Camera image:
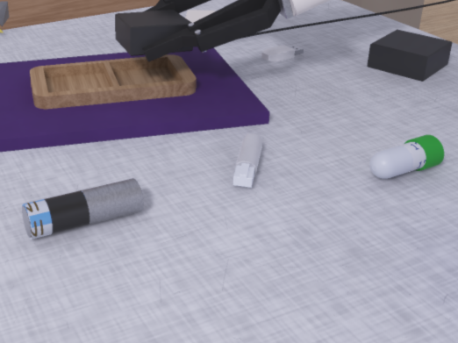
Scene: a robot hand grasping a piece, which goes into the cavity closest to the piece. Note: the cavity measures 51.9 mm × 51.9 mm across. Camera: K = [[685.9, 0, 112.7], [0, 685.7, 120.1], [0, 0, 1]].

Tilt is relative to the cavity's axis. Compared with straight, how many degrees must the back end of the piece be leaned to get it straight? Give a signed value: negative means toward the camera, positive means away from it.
-5°
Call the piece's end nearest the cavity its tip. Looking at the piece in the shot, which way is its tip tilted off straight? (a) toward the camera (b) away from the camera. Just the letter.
a
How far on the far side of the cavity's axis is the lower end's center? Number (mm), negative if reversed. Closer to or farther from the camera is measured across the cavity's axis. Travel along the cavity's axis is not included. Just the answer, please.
1
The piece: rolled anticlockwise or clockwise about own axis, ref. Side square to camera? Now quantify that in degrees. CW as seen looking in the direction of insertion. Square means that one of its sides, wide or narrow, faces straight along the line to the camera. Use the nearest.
16° anticlockwise
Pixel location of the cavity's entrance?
(144, 70)
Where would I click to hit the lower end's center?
(152, 45)
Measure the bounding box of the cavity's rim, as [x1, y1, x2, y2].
[108, 57, 183, 85]
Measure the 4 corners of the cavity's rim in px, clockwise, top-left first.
(108, 62), (167, 57), (183, 79), (119, 85)
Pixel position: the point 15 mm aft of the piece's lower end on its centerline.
(152, 27)
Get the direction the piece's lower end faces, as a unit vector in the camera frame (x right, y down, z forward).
[0.02, 0.93, 0.37]
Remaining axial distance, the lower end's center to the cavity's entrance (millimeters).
22 mm
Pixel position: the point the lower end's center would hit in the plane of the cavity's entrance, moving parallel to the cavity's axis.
(152, 70)
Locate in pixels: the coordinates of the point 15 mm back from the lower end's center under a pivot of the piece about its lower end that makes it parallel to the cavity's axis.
(152, 28)
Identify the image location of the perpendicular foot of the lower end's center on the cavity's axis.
(144, 46)
